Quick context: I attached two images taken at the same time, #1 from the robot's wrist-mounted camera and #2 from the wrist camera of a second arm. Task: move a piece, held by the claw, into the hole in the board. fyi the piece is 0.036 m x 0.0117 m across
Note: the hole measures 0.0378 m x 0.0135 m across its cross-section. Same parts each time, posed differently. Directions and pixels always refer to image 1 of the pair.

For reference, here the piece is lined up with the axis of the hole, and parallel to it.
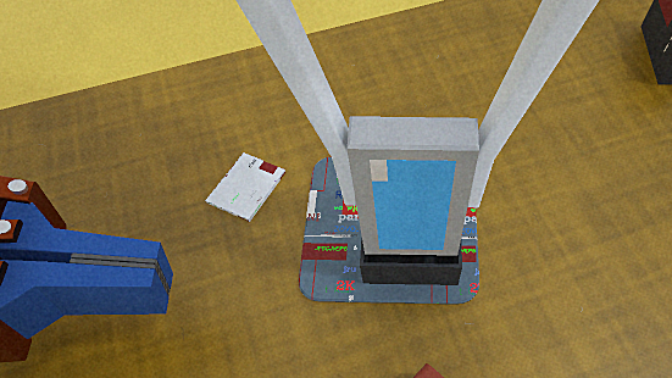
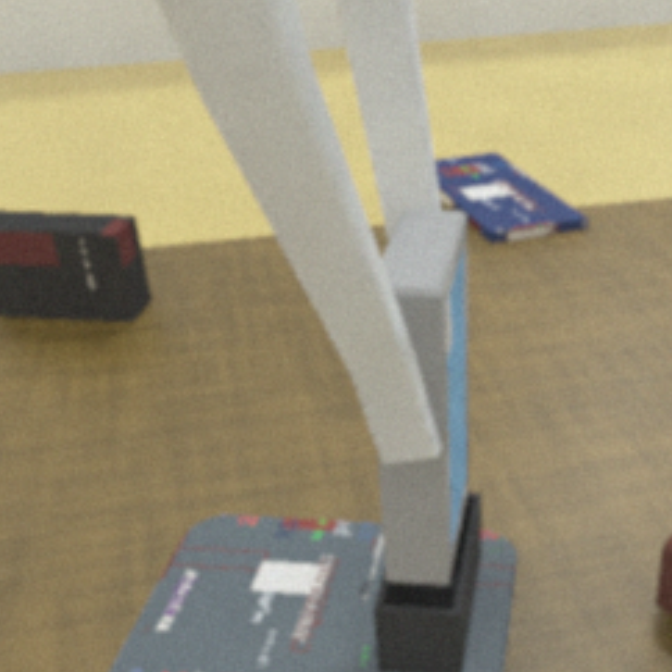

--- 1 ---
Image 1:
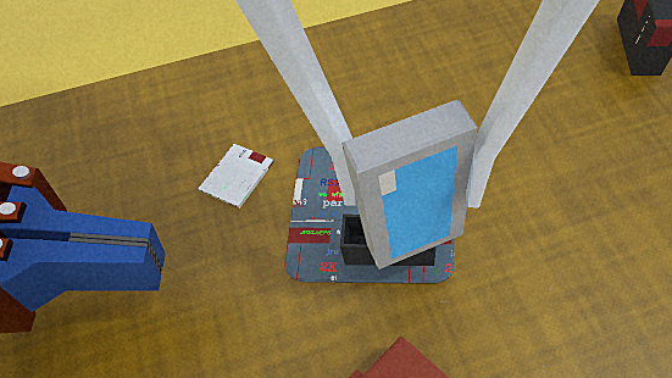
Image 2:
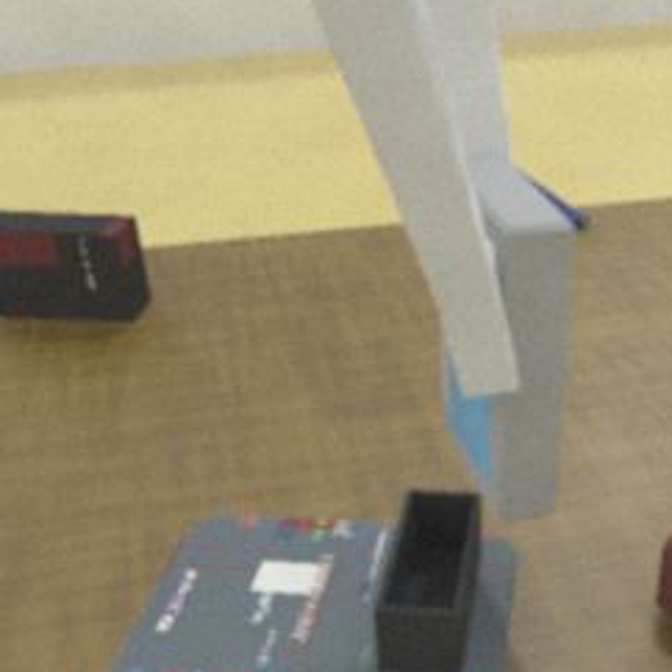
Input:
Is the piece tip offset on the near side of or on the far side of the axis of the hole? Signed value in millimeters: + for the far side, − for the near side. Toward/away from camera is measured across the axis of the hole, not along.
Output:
-12.8

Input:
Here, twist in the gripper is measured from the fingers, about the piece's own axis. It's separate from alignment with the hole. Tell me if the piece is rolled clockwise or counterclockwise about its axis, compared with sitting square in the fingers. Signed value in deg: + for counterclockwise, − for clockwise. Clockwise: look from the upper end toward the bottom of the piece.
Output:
25

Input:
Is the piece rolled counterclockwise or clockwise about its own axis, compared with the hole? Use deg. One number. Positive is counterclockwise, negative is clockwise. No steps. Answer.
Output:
25

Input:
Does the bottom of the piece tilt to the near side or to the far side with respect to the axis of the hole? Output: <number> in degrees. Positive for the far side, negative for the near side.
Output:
1

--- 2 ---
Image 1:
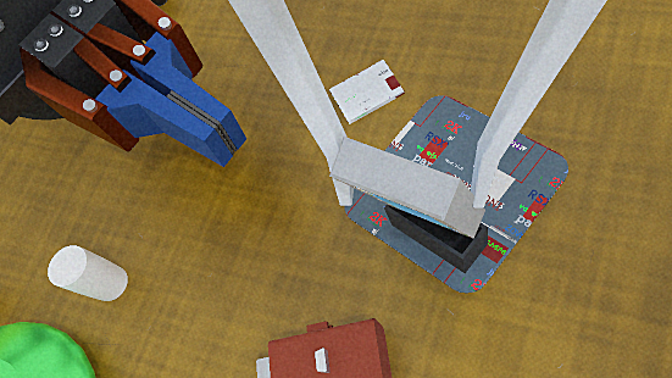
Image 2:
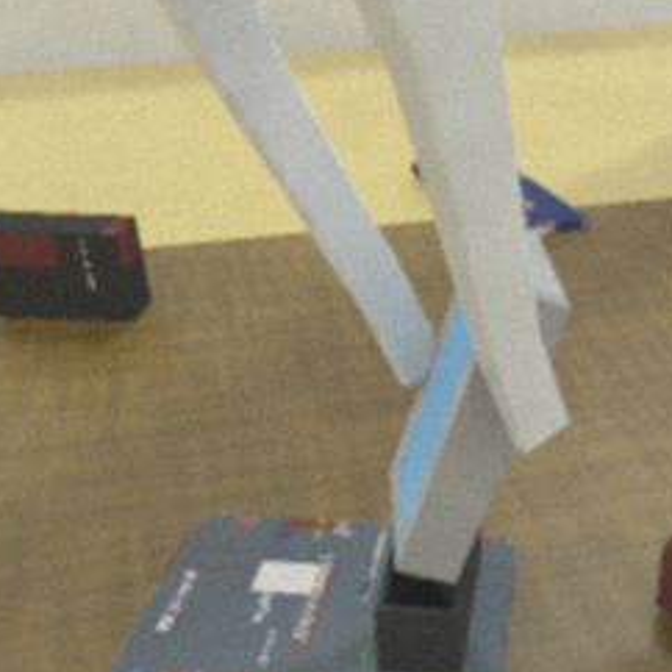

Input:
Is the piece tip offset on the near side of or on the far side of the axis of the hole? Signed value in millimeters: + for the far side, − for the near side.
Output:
1.0

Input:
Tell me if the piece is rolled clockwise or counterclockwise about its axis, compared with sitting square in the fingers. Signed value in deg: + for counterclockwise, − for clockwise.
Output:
-22

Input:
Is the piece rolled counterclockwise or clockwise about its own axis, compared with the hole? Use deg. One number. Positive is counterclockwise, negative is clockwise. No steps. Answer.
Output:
11

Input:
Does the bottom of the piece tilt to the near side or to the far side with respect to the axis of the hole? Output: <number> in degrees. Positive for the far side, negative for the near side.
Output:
18

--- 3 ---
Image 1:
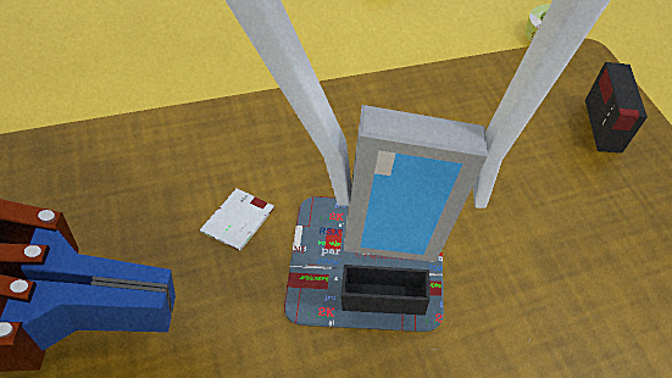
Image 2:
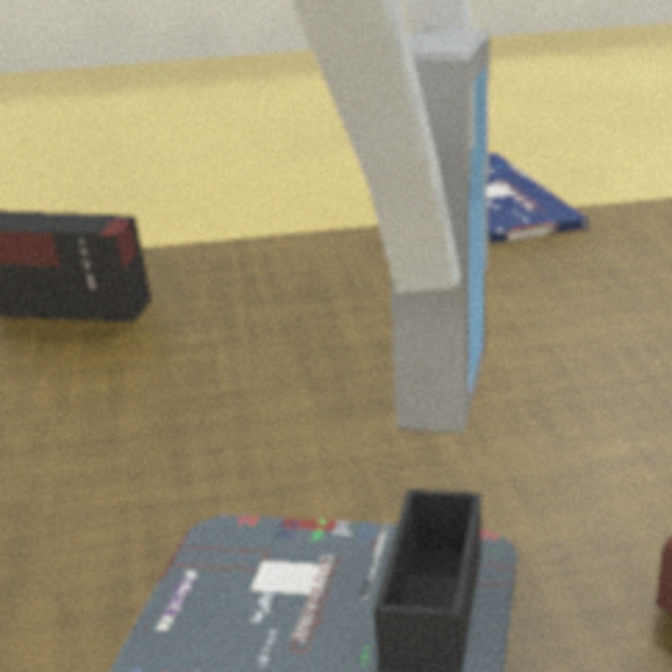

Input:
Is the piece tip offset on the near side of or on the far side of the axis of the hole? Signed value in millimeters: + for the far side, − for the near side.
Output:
-3.4

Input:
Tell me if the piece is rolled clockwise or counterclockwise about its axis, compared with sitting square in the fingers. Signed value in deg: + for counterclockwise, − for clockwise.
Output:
0

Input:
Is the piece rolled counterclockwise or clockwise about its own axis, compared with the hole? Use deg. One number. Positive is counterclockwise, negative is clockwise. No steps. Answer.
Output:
0
